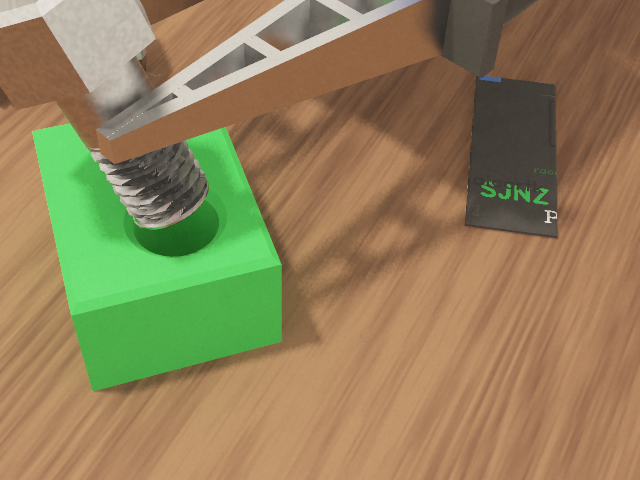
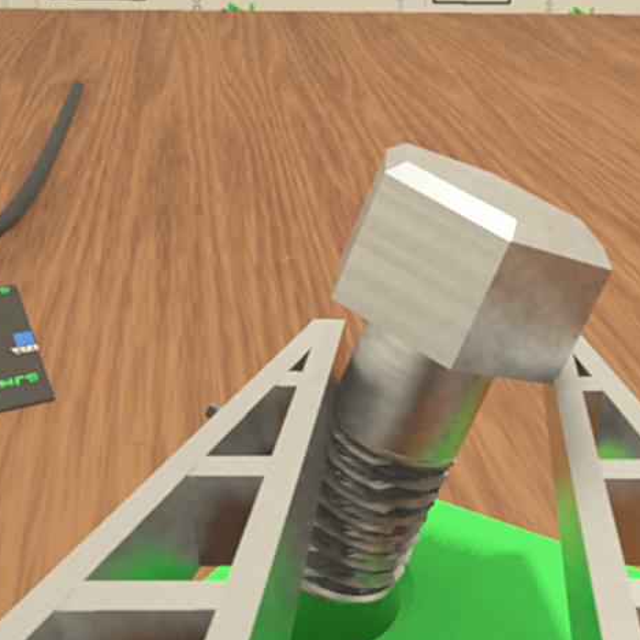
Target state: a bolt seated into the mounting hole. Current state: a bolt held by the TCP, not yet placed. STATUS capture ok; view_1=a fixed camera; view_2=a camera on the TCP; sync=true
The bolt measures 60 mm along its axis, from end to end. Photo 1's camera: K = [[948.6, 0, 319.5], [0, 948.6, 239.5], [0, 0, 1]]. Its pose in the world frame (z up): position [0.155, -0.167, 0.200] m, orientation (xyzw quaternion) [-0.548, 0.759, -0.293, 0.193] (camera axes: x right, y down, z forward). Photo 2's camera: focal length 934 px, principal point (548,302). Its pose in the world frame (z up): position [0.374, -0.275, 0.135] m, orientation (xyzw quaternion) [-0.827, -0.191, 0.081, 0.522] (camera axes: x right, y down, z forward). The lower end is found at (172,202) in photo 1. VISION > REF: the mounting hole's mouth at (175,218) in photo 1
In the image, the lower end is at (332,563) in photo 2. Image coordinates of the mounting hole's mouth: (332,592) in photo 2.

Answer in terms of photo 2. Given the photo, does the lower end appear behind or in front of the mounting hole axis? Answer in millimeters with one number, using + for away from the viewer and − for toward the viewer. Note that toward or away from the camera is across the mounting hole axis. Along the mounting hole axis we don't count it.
0.0
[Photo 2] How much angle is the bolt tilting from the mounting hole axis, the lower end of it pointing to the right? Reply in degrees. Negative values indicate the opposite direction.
-23.6
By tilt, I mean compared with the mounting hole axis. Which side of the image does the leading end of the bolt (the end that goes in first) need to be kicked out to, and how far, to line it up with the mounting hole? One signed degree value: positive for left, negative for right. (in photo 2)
-23.6°
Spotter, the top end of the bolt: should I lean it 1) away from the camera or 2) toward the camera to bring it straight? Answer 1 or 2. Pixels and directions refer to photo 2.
2
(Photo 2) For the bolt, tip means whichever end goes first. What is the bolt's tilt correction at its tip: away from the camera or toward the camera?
The tip needs 6.2° away from the camera.
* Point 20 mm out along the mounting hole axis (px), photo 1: (167,157)
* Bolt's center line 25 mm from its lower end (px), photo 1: (120,117)
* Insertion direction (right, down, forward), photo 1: [-0.03, 0.66, 0.75]
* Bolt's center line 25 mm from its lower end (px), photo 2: (398,419)
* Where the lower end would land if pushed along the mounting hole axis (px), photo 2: (333,591)
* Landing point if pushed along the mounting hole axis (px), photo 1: (174,218)
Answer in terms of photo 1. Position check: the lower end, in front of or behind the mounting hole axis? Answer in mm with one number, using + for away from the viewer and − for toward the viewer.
+0.1
